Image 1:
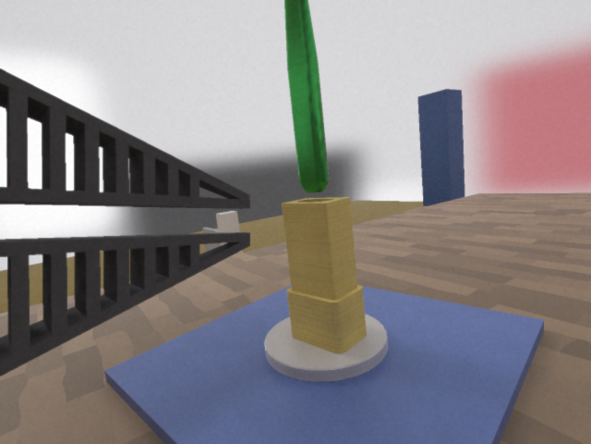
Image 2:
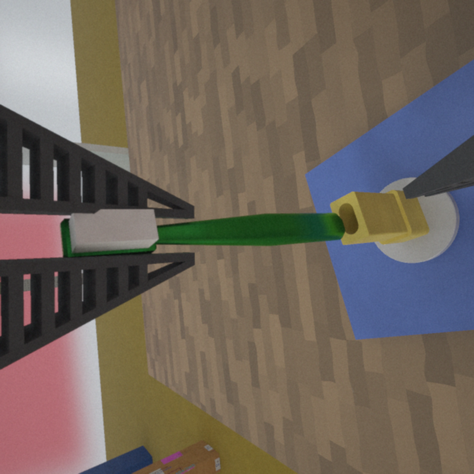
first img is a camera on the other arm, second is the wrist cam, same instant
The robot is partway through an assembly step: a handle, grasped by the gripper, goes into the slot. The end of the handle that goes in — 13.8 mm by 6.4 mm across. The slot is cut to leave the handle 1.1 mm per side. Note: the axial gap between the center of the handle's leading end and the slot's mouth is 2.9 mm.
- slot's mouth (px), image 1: (315, 200)
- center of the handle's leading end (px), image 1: (315, 192)
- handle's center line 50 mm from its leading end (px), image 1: (301, 59)
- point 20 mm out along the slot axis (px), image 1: (309, 147)
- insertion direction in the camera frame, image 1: [0.11, 0.98, 0.15]
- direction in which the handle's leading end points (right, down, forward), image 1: [0.11, 0.98, 0.15]
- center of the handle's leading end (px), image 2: (340, 226)
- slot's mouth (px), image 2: (348, 218)
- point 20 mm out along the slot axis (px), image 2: (321, 219)
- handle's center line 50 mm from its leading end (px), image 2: (263, 229)
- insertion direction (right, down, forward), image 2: [0.82, -0.05, 0.58]
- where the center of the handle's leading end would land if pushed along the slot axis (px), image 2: (344, 225)
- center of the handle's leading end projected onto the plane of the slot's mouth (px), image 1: (315, 199)

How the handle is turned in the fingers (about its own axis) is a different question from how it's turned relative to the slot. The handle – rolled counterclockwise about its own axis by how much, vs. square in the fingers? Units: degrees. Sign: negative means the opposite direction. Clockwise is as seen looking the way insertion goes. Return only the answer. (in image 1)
+18

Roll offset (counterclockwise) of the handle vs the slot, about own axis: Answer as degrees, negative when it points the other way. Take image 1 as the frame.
-1

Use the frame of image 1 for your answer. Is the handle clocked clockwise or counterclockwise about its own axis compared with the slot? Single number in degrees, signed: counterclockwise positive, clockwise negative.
-1

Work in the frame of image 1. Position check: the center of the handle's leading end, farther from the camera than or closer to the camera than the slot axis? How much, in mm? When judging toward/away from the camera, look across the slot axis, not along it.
farther, 4.2 mm

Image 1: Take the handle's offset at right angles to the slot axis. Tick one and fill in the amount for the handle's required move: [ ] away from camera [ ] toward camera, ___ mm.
Toward camera, 4.2 mm

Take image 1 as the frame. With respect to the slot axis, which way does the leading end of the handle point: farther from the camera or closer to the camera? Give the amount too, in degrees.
0°
